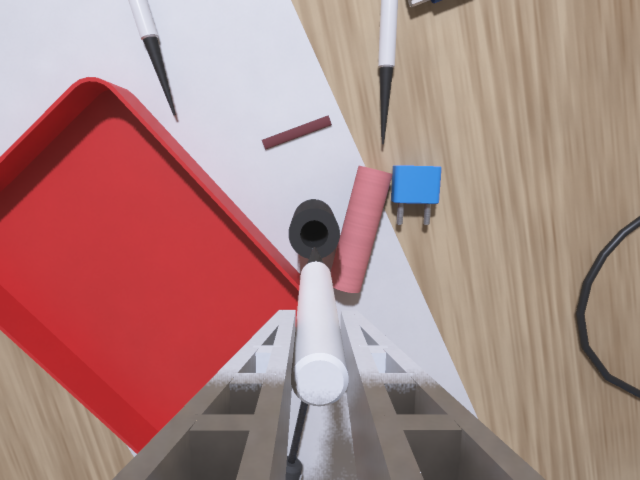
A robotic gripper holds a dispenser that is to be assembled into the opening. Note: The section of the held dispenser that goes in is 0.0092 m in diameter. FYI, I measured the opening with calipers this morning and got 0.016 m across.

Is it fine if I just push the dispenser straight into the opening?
Yes. It's lined up and straight, so guide it straight in.

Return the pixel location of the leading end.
(314, 248)

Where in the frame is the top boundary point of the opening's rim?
(314, 220)

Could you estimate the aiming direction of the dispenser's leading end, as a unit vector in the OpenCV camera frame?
[-0.02, -0.18, 0.98]

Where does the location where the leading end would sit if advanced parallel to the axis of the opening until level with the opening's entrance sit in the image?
(314, 236)

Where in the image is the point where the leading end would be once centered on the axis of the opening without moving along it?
(314, 246)
